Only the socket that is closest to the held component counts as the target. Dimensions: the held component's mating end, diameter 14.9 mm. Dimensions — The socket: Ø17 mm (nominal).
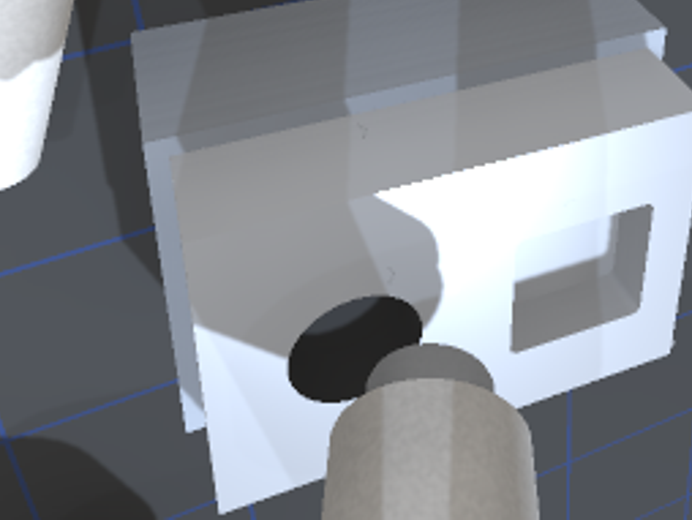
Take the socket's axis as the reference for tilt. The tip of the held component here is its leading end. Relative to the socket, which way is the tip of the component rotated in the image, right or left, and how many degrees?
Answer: Right, 19.9 degrees
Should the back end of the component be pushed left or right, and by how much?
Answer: Right, 19.9°
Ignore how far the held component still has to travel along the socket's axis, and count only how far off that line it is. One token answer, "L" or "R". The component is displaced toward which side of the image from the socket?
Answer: R
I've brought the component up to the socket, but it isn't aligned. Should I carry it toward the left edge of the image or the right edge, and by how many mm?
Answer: The left edge, 6.6 mm
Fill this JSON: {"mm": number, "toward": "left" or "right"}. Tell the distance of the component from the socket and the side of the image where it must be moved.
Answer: {"mm": 6.6, "toward": "left"}
